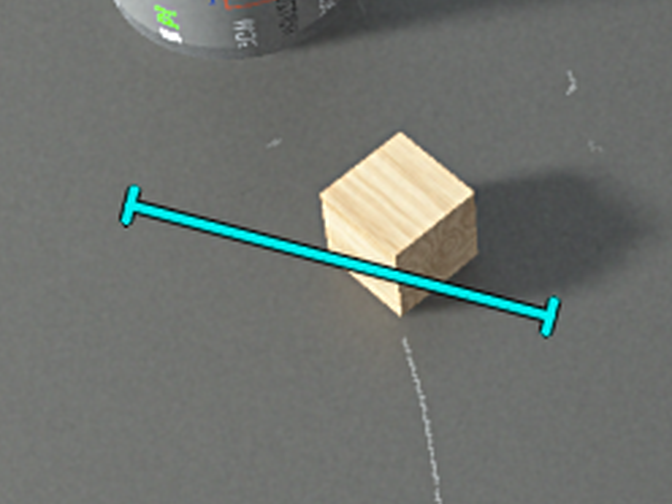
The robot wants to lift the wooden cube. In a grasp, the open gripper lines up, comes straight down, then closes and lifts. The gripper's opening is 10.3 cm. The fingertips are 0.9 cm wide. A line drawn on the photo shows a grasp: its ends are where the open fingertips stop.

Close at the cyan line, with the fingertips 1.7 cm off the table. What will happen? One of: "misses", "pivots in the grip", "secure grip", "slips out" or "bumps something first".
slips out
